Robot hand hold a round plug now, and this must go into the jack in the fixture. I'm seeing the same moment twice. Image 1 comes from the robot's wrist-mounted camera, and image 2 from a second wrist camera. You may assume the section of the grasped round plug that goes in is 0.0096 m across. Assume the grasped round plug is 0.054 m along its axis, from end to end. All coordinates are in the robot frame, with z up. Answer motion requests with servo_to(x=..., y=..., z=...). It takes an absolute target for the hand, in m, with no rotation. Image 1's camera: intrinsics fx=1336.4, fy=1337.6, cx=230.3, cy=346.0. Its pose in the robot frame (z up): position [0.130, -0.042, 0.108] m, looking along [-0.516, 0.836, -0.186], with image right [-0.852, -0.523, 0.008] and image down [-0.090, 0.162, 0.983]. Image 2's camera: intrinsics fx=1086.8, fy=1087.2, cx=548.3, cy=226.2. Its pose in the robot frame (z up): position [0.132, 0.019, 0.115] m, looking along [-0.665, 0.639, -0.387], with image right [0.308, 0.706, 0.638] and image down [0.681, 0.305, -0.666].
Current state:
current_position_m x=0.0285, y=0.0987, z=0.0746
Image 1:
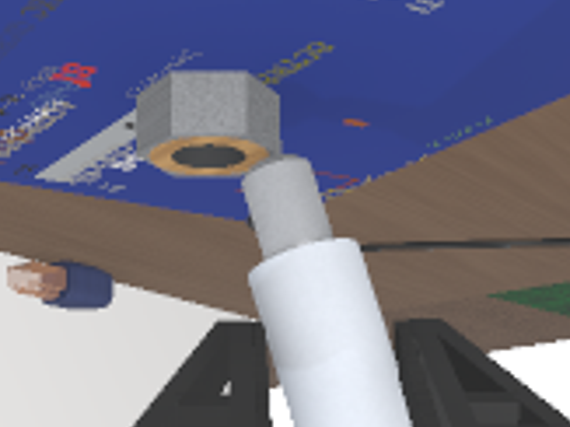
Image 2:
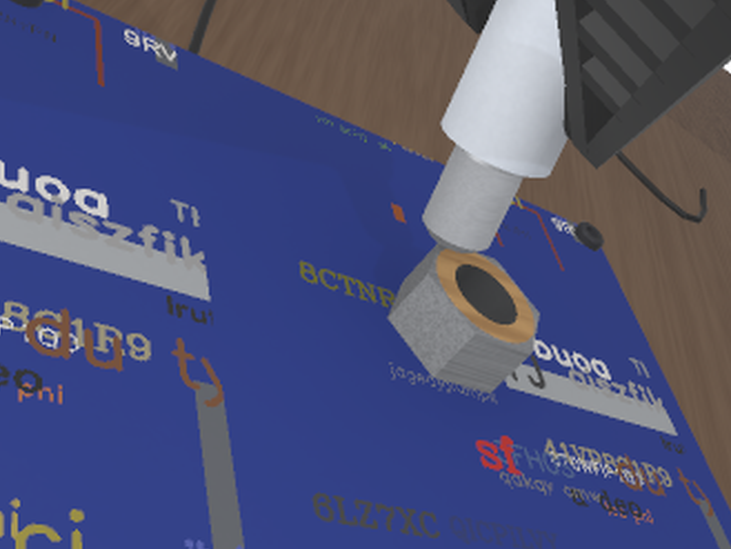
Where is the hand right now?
x=0.0285, y=0.0987, z=0.0746
